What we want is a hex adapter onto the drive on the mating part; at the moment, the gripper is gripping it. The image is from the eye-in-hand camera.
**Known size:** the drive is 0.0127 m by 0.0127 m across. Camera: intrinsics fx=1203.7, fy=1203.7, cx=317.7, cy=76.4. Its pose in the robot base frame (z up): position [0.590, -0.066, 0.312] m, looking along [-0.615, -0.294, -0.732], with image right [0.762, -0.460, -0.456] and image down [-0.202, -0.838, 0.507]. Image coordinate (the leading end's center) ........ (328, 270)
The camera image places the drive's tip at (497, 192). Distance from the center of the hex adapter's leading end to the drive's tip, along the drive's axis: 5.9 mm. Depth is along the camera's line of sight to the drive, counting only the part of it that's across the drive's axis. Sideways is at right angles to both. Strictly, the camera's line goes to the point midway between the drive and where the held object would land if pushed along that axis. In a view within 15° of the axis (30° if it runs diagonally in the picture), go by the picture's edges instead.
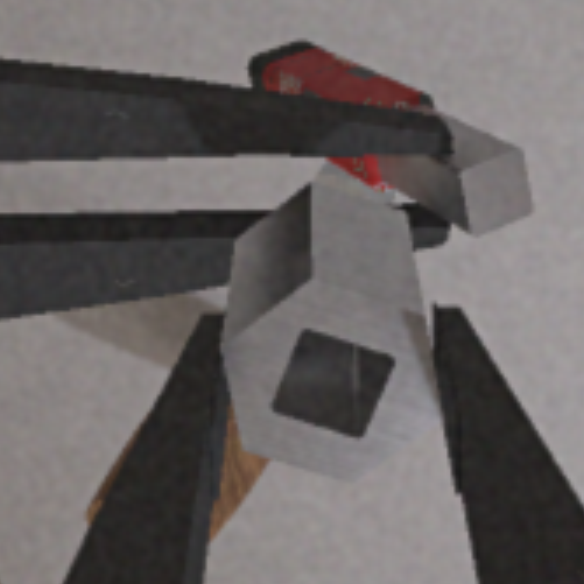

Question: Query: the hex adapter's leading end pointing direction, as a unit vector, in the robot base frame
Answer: [-0.53, -0.03, -0.85]
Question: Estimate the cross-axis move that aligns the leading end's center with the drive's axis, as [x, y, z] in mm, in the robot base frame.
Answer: [18.2, -10.3, -27.8]
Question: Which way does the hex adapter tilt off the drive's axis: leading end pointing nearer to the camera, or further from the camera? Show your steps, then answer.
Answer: Leading end at (328, 270)
30 mm back along its center line: (332, 371)
If it were straight, that would be at (421, 346)
The difference has a component of 50.2 px nearer to the camera
At about 6.18 px/mm, that's 50.2 / 6.18 = 8.1 mm
Its tail end leans asin(8.1 / 30) = 16° that way, so its leading end points further from the camera
Answer: further
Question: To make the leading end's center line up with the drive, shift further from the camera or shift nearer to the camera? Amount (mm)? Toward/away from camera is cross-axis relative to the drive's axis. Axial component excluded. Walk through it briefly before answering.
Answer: Leading end at (328, 270), drive at (497, 192)
Gap along the axis ≈ 5.9 mm
Pushed straight on, it lands at (313, 257)
Its miss has a component of 120.0 px nearer to the camera
Scale that way ≈ 5.06 px/mm
Offset = 120.0 / 5.06 = 23.7 mm
Answer: further, 23.7 mm
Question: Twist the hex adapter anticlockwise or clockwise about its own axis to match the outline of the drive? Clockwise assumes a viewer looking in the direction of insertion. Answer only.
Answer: anticlockwise
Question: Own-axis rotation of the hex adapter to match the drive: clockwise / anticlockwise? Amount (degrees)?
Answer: anticlockwise, 33°
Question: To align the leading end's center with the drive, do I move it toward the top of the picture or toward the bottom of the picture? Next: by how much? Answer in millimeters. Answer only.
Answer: up, 25.4 mm
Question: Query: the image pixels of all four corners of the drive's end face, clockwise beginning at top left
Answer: (459, 171), (522, 146), (534, 213), (472, 239)
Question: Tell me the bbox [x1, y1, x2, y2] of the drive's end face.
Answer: [459, 146, 534, 239]
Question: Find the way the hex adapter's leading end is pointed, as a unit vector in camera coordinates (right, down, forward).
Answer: [-0.01, -0.30, 0.96]
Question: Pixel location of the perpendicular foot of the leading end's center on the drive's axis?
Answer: (516, 203)
